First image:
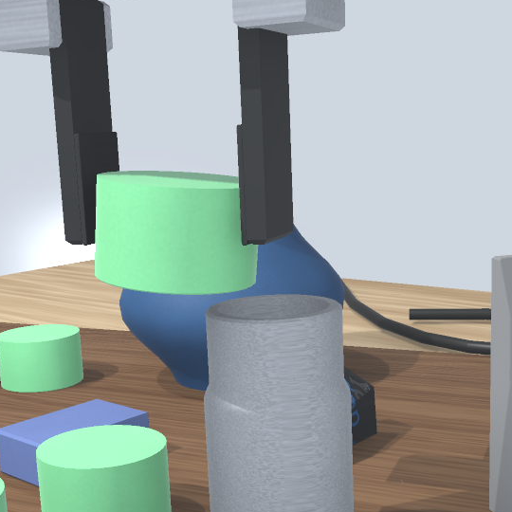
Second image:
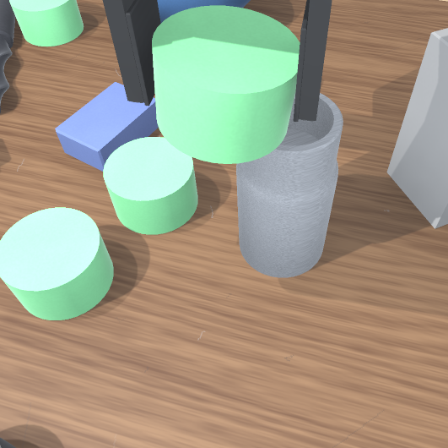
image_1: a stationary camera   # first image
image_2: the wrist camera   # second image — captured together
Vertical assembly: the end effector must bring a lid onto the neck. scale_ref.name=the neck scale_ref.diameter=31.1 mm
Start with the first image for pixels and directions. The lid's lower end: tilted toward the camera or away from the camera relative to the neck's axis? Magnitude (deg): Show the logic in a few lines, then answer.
If it were straight, the lid would be seen about 81° from end-on
It's seen about 79° from end-on
Its back end leans 81 - 79 = 2° toward the camera, so its lower end points away from the camera
=> Away, 2 degrees

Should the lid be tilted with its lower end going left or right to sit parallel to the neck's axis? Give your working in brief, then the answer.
Lower end at (175, 277)
20 mm back along its center line: (179, 186)
If it were straight, that would be at (169, 185)
The difference has a component of 9.9 px right
At about 4.65 px/mm, that's 9.9 / 4.65 = 2.1 mm
Its back end leans asin(2.1 / 20) = 6° that way, so its lower end points left
=> Right

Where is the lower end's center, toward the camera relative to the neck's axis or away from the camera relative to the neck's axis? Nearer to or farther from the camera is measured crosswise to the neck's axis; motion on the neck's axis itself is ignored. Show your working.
The first image: lower end at (175, 277), neck at (273, 306)
The second image: lower end at (223, 117), neck at (291, 116)
Let g be the gap along the axis, d the offset away from the first image's camera, and s the offset to the right in the first image
s ≈ -21.6 mm
In the first image it looks 7.3 mm out along the axis: 0.98 g + 0.19 d + 0.01 s = 7.3
In the second image it looks -1.3 mm out along the axis: 0.77 g + 0.6 d + 0.21 s = -1.3
Solving: g = 8.8 mm, d = -5.9 mm
=> Toward
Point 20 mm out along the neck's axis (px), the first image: (269, 218)
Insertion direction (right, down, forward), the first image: [0.06, 0.97, 0.22]
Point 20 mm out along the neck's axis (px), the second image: (295, 56)
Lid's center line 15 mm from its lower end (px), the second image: (226, 69)
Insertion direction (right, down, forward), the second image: [0.00, 0.61, 0.79]
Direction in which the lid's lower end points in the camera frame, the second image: [-0.11, 0.60, 0.80]
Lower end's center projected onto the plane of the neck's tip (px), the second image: (224, 141)
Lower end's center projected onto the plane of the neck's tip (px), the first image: (177, 316)
